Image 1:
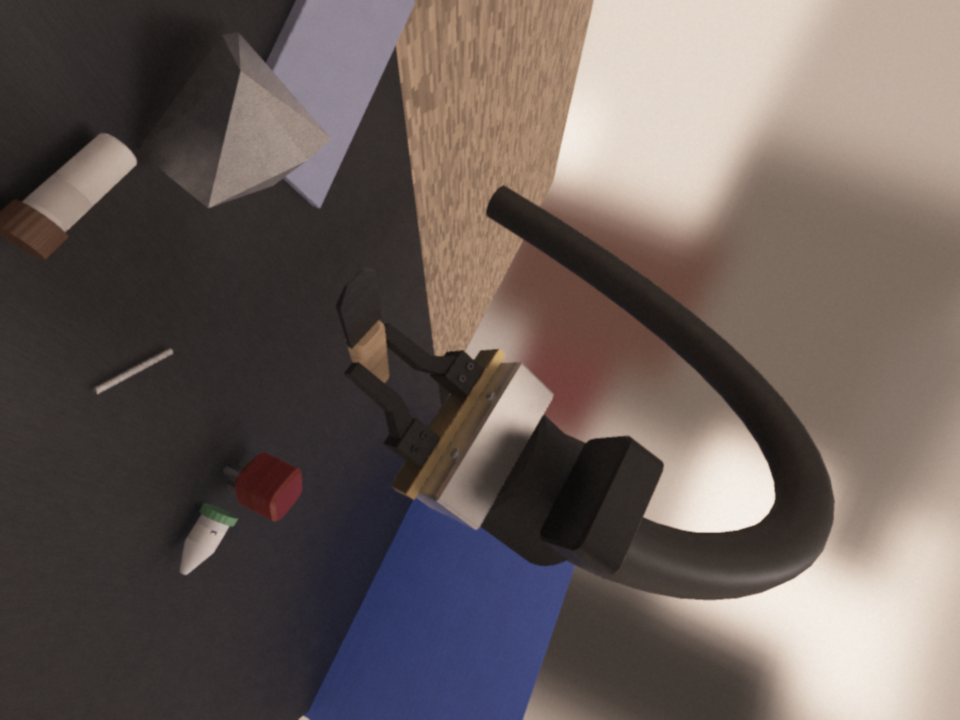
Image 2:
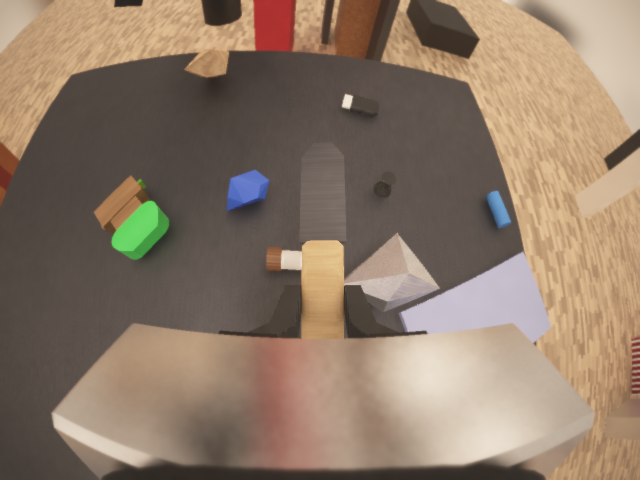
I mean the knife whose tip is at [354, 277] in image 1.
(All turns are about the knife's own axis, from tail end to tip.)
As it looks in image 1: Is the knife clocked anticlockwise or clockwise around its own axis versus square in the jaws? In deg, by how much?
5 deg clockwise
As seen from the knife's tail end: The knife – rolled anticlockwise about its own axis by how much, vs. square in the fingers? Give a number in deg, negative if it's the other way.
5
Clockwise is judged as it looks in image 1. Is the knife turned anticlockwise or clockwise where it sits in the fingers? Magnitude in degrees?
5 deg clockwise
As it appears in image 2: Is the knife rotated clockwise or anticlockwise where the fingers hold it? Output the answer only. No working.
anticlockwise
